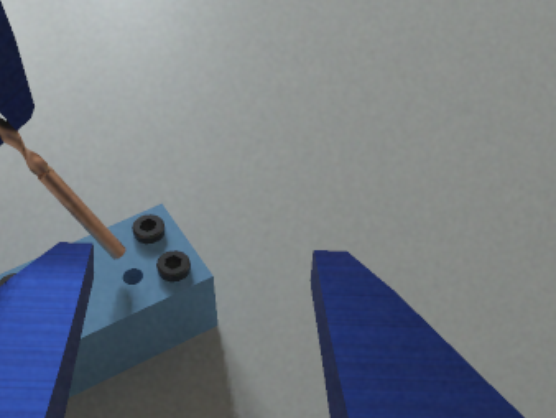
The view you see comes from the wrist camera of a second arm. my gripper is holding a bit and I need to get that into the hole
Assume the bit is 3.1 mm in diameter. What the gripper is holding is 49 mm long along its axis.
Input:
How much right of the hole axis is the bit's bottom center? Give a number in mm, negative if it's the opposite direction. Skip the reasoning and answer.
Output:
-1.5

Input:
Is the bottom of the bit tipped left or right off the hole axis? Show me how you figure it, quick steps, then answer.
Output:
Bottom at (120, 254)
30 mm back along its center line: (14, 140)
If it were straight, that would be at (95, 138)
The difference has a component of 83.0 px left
At about 6.01 px/mm, that's 83.0 / 6.01 = 13.8 mm
Its tail end leans asin(13.8 / 30) = 27° that way, so its bottom points right
Answer: right

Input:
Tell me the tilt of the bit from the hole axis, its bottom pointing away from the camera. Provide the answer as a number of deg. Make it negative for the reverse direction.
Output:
-19

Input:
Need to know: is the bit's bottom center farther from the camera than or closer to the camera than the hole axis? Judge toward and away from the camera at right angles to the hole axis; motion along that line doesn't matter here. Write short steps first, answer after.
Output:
Bottom at (120, 254), hole at (132, 276)
Gap along the axis ≈ 3.4 mm
Pushed straight in, it lands at (122, 265)
Its miss has a component of 12.9 px farther from the camera
Scale that way ≈ 4.12 px/mm
Offset = 12.9 / 4.12 = 3.1 mm
Answer: farther

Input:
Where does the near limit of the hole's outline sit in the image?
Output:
(134, 284)

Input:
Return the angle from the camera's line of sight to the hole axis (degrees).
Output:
39°

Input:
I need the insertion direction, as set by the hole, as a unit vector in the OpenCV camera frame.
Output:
[0.07, 0.68, 0.73]
